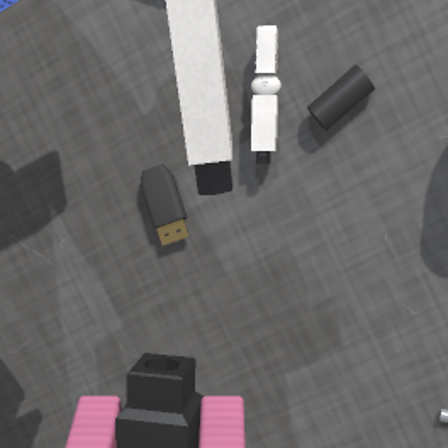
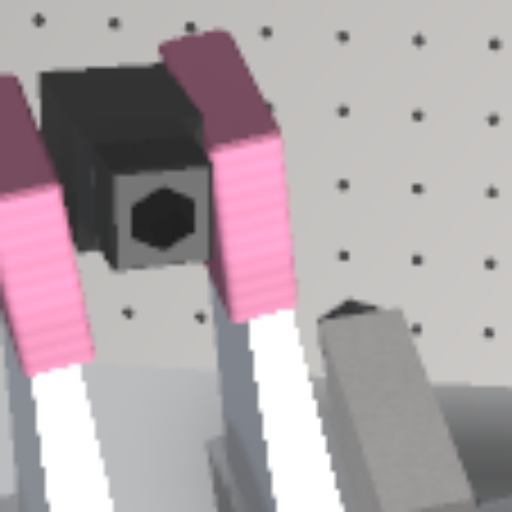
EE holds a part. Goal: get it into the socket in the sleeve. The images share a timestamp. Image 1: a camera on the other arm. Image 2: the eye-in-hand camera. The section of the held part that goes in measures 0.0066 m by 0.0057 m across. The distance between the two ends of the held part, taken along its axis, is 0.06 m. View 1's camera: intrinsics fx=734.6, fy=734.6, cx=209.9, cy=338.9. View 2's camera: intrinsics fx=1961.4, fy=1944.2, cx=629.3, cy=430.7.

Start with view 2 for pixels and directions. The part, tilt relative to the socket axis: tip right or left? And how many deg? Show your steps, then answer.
Tip at [351, 327]
20 mm back along its center line: [402, 474]
If it were straight, that would be at [440, 444]
The difference has a component of 38.4 px left
At about 12.33 px/mm, that's 38.4 / 12.33 = 3.1 mm
Its back end leans asin(3.1 / 20) = 9° that way, so its tip points right
Answer: Right, 9°
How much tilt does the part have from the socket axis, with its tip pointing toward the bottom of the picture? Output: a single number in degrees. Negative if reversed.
-6
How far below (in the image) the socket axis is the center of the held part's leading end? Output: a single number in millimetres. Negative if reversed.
-1.7
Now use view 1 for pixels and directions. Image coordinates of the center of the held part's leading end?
[215, 190]
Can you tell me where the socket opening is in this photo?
[162, 364]
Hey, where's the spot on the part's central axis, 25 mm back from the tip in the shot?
[195, 26]
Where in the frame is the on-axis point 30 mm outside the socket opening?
[165, 191]
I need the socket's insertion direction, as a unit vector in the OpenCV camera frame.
[-0.04, 0.95, 0.31]
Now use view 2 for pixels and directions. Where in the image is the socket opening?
[163, 218]
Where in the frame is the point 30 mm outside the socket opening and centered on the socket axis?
[261, 366]
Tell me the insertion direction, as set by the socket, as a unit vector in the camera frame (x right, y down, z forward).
[-0.45, -0.50, 0.74]
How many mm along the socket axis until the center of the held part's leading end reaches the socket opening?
30.2 mm
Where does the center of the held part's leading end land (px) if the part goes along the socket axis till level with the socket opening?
[243, 185]
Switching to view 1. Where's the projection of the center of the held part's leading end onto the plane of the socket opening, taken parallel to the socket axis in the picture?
[209, 363]
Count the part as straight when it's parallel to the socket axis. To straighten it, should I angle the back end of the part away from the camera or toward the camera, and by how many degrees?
Away from the camera, 5 degrees
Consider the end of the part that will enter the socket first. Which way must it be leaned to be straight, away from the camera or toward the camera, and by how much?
Toward the camera, 5°
